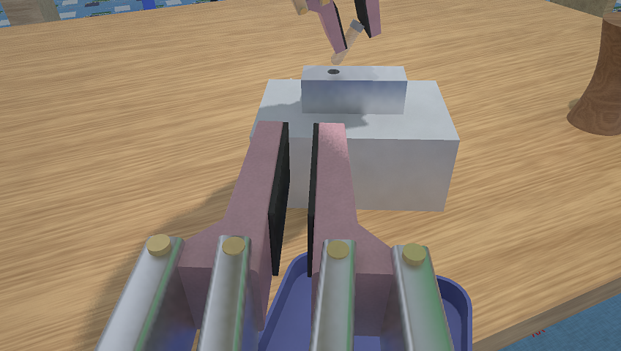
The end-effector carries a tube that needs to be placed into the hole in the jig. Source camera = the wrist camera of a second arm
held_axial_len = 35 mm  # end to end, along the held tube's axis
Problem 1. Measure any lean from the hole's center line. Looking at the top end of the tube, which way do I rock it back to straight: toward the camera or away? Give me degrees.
Toward the camera, 12.3°

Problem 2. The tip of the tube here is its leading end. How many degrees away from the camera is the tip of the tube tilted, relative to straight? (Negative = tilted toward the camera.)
-12.3°

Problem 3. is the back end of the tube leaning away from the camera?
yes

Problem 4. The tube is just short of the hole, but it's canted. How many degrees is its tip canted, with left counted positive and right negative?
+31.7°

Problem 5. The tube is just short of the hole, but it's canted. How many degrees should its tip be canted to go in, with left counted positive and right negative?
-31.7°

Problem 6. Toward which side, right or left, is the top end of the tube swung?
right
